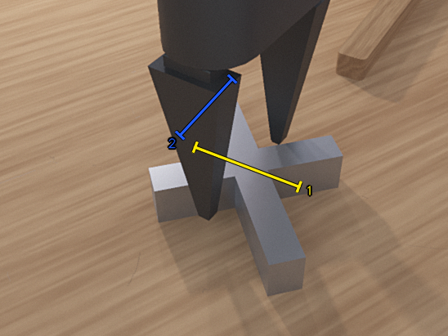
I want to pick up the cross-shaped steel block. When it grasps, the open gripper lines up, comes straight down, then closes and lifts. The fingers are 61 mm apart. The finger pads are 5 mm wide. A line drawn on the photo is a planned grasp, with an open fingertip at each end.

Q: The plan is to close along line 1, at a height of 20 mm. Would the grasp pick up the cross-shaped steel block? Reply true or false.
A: true
